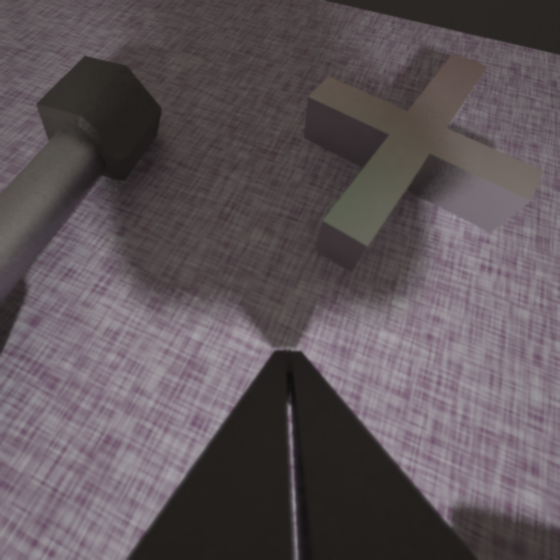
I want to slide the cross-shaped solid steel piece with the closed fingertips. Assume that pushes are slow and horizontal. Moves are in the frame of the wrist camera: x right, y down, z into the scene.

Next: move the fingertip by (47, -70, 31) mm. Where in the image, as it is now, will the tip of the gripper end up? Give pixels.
(377, 209)

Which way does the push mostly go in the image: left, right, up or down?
up

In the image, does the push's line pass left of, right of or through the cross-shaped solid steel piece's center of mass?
Through it

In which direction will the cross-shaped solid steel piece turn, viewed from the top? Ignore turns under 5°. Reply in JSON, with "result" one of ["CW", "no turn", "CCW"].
{"result": "no turn"}

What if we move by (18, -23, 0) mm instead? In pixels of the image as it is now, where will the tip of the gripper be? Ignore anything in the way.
(331, 308)
